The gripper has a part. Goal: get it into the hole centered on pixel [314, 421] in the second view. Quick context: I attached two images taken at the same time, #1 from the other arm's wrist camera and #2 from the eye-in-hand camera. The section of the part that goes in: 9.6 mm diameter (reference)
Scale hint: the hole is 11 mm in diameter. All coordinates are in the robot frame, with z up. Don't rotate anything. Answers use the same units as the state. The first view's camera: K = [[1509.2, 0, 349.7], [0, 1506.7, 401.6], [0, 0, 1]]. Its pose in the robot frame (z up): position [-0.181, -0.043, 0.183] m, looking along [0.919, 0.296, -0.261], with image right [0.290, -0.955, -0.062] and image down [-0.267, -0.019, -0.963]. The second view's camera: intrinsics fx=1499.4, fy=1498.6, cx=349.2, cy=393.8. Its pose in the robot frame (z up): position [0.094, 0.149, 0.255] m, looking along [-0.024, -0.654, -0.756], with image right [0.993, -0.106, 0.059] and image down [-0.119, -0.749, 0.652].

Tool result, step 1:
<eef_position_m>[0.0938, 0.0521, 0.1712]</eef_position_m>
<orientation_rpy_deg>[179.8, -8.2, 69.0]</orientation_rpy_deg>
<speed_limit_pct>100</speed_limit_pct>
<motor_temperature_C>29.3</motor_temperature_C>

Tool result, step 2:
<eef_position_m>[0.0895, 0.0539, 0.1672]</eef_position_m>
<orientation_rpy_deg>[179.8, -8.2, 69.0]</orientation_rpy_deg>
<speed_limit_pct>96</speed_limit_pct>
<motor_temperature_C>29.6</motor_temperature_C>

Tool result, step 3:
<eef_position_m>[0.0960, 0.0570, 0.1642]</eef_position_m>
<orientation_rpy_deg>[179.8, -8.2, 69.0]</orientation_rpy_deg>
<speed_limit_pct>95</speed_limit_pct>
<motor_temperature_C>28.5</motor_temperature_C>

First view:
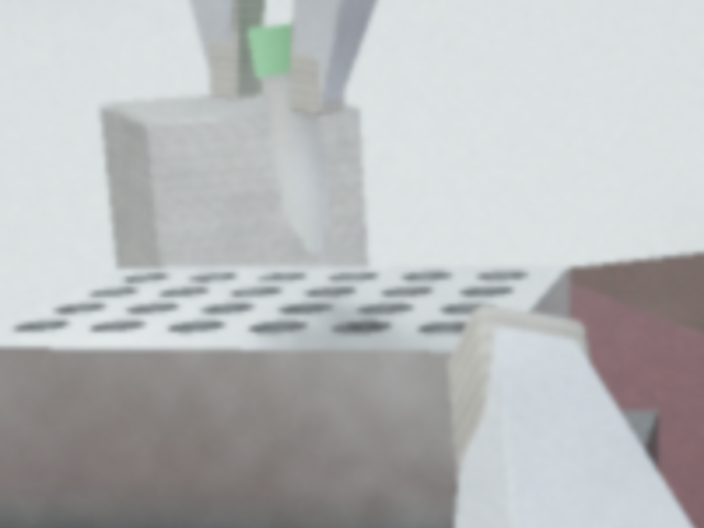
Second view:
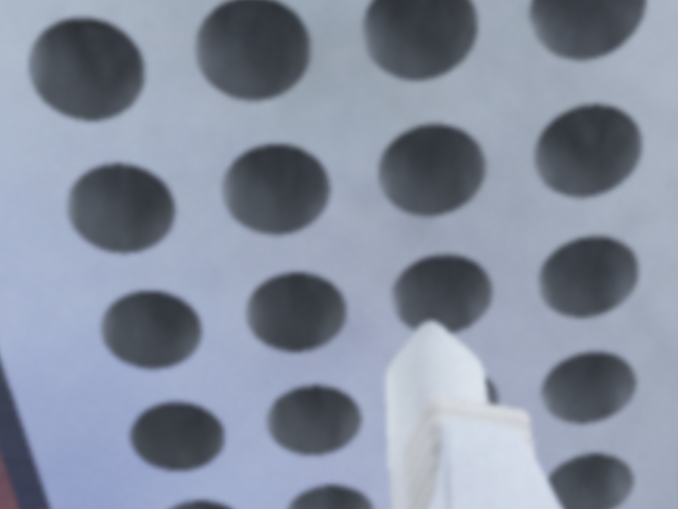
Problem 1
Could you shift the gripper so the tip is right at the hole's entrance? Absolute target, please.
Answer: [0.0822, 0.0392, 0.1558]
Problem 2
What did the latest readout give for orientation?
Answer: [179.8, -8.2, 69.0]
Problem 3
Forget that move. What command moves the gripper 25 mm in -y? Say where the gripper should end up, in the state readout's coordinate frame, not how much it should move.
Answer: [0.0960, 0.0320, 0.1642]
